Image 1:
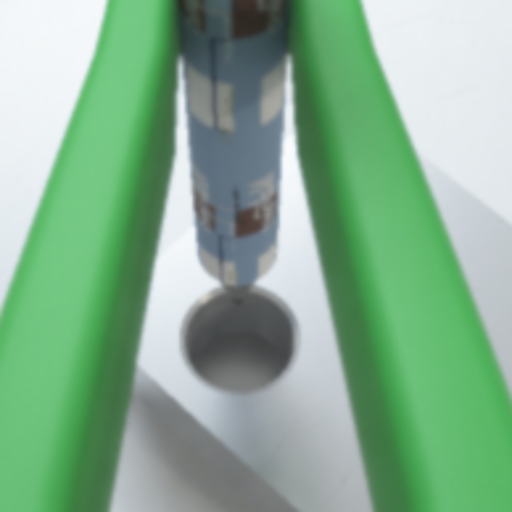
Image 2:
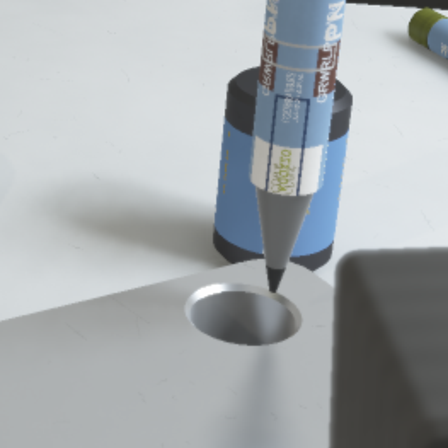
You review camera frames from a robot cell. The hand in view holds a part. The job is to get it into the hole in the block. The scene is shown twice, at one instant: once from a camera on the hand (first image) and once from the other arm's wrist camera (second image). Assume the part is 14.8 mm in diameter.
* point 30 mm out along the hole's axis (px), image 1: (239, 280)
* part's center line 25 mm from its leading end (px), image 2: (285, 182)
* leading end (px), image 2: (273, 291)
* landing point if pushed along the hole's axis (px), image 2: (269, 317)
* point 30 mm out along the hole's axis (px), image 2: (257, 184)
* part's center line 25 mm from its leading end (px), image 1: (237, 250)
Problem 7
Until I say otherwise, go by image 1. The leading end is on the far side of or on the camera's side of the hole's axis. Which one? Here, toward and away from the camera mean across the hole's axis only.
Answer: far side
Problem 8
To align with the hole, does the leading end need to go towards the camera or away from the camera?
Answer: towards
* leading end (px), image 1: (237, 301)
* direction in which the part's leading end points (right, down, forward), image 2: [-0.05, 0.93, 0.37]
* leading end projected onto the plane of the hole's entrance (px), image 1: (238, 313)
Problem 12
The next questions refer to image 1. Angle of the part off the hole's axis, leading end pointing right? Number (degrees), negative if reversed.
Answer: 0
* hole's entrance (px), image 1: (239, 338)
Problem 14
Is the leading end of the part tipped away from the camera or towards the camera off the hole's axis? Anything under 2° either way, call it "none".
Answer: none
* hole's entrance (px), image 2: (243, 313)
